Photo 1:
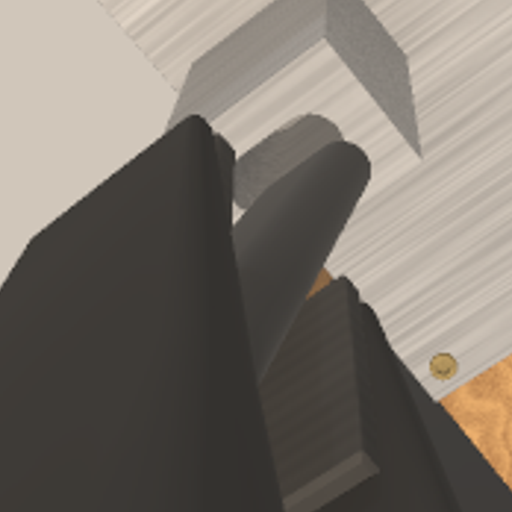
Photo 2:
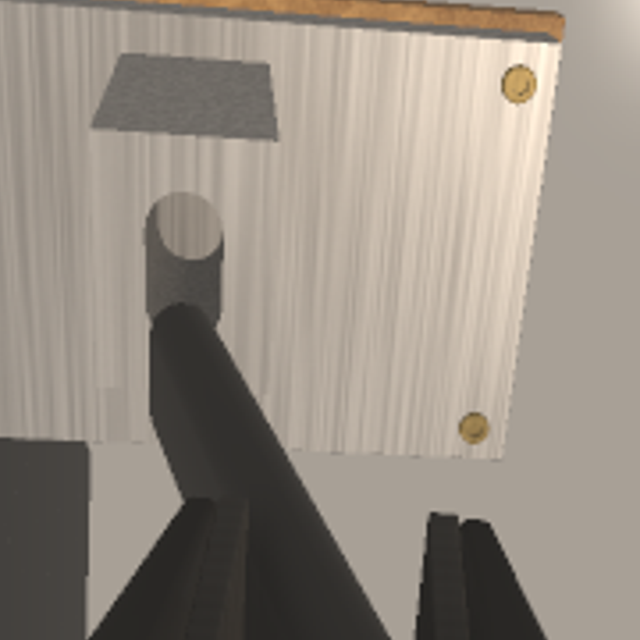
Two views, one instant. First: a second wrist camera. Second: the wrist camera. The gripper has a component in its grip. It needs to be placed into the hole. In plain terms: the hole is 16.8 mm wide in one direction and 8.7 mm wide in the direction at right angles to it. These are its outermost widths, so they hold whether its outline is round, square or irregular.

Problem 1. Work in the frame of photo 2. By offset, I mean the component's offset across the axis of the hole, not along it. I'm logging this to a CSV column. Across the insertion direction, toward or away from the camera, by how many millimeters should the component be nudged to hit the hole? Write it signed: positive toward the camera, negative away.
5.4
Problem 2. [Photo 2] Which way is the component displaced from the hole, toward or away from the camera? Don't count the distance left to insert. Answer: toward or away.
away
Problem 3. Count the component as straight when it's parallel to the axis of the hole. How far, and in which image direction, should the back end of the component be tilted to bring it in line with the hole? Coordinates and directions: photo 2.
11.1° to the left
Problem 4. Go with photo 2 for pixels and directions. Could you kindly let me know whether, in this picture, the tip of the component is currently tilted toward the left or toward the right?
The tip is tilted toward the left.
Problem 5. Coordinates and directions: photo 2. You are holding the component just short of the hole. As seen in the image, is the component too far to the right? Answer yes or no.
Yes
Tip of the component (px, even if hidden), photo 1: [314, 189]
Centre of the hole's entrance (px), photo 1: [284, 164]
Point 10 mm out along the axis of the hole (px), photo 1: [281, 192]
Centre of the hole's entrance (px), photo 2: [184, 269]
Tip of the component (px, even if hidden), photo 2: [180, 371]
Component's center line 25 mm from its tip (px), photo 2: [226, 468]
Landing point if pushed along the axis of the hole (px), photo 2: [185, 317]
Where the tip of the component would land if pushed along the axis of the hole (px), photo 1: [317, 139]
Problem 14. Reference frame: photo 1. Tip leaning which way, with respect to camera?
Away from the camera.
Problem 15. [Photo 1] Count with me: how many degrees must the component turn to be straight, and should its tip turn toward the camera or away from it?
8.2 degrees, toward the camera.
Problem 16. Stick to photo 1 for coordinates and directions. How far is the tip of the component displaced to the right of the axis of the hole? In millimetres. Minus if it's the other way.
3.8
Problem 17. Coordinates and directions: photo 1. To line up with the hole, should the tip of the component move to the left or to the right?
Left
